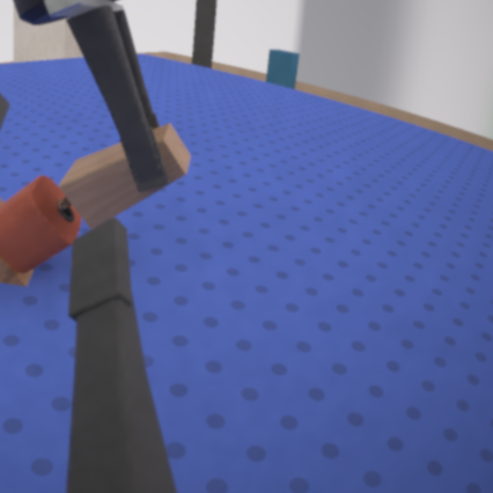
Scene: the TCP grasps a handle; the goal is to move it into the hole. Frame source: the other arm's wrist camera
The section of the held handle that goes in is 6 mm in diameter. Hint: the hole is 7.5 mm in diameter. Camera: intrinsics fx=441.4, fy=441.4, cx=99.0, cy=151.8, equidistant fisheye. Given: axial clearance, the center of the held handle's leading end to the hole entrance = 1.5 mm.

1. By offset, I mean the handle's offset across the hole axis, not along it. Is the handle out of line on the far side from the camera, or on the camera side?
On the camera side, 6.2 mm.
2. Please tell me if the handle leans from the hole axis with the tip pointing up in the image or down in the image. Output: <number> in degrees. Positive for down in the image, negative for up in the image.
-7.7
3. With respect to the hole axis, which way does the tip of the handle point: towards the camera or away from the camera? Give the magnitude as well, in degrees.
away, 10.5°
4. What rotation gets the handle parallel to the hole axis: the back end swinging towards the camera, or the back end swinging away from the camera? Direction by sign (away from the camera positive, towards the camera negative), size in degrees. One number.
10.5
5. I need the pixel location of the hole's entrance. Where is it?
[66, 210]
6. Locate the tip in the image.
[60, 205]
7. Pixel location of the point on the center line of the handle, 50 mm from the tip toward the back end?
[135, 168]
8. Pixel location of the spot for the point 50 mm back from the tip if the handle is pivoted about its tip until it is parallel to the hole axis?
[133, 153]
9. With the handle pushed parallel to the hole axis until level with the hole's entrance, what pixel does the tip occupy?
[58, 206]
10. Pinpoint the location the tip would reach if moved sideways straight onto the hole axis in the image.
[68, 209]
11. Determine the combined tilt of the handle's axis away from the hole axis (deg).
13.0°
